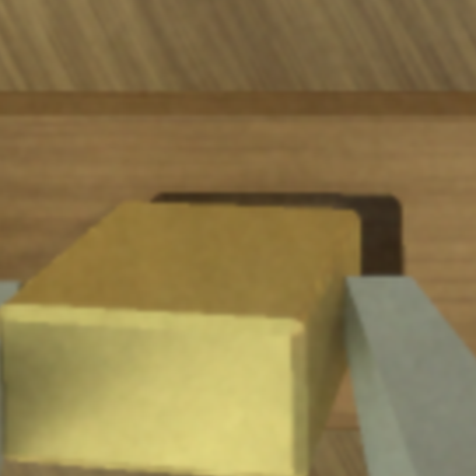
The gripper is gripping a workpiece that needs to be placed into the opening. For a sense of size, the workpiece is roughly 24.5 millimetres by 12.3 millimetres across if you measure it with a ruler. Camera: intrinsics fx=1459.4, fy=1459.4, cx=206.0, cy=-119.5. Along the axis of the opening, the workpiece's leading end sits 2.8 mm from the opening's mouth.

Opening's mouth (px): (275, 260)
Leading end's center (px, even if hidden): (238, 265)
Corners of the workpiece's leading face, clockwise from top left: (128, 208), (351, 217), (353, 323), (130, 311)
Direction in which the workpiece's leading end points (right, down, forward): [0.22, -0.03, 0.97]
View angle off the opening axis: 13 degrees
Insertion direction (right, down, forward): [0.10, 0.03, 1.00]
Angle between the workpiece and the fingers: 16 degrees
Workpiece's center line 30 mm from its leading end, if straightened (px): (211, 355)
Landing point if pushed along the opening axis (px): (241, 258)
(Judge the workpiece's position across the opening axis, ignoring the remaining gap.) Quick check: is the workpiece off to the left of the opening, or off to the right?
It's off to the left.
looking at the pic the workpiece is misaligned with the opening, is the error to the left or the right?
to the left
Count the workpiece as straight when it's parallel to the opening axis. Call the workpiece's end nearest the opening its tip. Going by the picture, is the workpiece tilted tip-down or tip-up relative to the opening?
tip-up
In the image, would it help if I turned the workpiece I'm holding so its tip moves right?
No
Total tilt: 8 degrees
